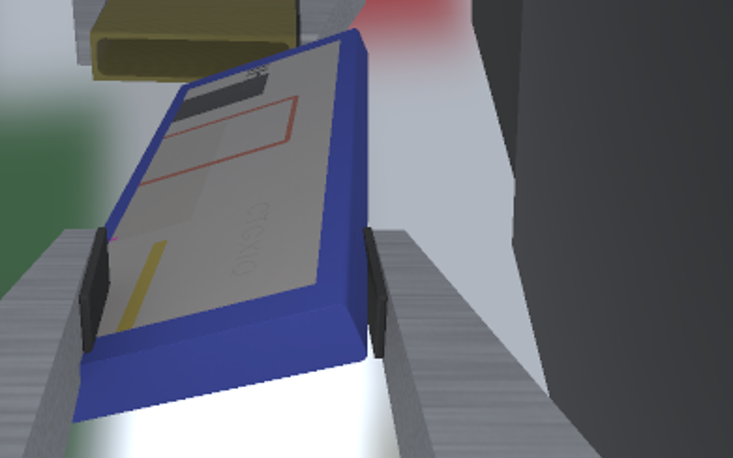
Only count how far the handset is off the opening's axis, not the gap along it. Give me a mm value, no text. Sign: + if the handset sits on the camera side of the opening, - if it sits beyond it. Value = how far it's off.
5

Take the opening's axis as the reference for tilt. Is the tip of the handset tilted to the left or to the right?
The tip is tilted to the right.

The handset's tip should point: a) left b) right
a

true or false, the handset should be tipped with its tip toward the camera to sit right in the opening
true

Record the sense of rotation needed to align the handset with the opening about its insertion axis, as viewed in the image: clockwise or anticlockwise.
clockwise

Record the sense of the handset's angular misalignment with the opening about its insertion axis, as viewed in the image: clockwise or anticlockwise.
anticlockwise

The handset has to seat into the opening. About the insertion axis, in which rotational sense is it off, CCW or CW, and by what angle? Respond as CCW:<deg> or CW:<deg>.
CCW:23

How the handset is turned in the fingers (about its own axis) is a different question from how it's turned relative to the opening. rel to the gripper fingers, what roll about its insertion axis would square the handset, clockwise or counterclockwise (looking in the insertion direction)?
clockwise

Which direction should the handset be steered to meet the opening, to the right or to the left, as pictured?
It should be steered to the left.

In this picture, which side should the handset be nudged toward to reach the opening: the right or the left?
It should be nudged toward the left.
